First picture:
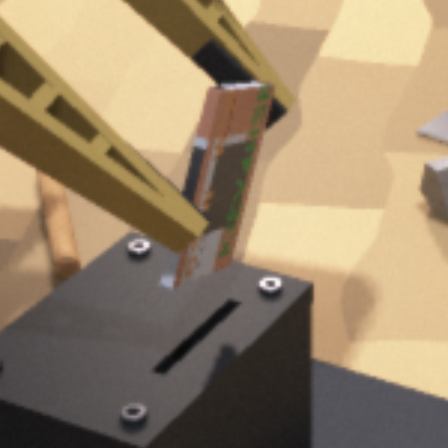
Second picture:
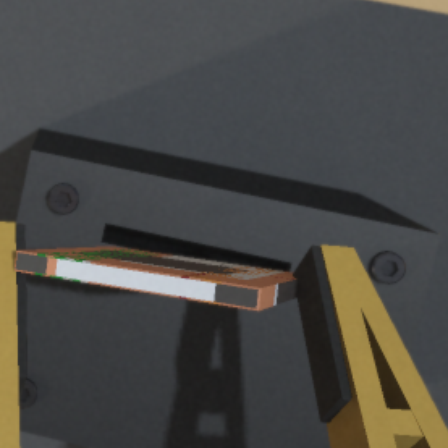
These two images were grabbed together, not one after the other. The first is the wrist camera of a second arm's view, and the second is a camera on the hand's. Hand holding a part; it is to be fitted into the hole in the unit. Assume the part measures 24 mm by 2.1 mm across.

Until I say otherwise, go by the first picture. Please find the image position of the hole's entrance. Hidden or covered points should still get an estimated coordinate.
(197, 335)
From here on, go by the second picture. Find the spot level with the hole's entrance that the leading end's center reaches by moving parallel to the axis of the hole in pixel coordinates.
(195, 250)
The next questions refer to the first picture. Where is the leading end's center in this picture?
(196, 275)
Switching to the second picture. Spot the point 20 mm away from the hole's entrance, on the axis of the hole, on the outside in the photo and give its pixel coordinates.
(215, 285)
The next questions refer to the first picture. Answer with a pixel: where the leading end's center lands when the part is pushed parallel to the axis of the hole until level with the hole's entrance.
(199, 335)
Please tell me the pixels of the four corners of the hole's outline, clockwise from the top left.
(150, 370), (229, 298), (242, 302), (164, 375)
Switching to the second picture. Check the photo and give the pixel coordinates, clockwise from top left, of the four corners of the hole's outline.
(105, 223), (291, 262), (287, 282), (101, 242)
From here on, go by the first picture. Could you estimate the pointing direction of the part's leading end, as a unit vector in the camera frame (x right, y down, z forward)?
[-0.26, 0.94, 0.21]
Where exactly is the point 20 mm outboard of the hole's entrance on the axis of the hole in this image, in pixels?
(193, 231)
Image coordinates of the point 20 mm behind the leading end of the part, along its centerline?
(225, 157)
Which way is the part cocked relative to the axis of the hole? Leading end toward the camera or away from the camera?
Toward
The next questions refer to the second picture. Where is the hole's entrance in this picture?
(195, 252)
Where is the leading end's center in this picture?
(206, 268)
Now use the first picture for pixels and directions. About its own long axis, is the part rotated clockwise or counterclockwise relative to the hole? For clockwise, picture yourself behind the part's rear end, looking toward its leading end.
Counterclockwise
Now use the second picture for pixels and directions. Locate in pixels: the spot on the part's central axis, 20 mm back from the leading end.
(163, 274)
